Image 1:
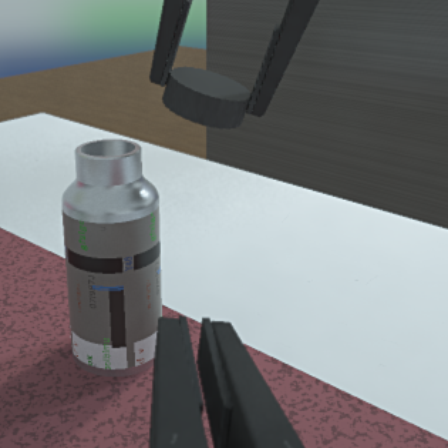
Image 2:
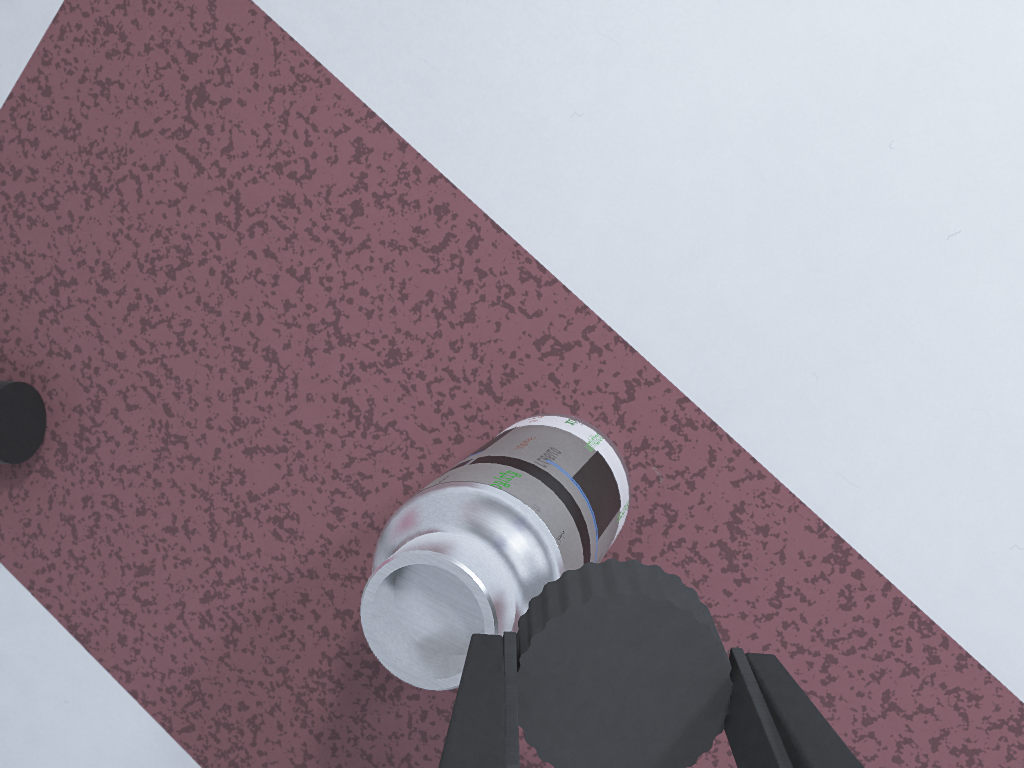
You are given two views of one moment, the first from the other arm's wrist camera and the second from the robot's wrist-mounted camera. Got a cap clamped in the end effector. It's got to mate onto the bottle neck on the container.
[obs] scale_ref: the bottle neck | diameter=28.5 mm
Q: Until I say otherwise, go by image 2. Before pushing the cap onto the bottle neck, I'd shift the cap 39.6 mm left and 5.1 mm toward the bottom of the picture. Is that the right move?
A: Not yet. Swing the cap's tail end 17.5° left and 5.1° toward the top of the picture, pivoting on its leading end. Then make that move, and slide it straight on.
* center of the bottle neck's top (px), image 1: (107, 148)
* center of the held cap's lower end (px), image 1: (201, 110)
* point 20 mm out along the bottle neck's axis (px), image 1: (105, 102)
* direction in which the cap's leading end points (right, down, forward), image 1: [-0.25, 0.88, 0.40]
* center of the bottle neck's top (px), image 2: (426, 622)
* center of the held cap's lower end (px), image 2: (615, 653)
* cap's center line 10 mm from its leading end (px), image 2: (621, 685)
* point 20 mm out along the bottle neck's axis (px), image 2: (385, 665)
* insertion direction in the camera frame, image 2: [0.29, -0.17, 0.94]
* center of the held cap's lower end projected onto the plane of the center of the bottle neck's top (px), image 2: (631, 620)
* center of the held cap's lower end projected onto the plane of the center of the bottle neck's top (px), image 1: (201, 144)
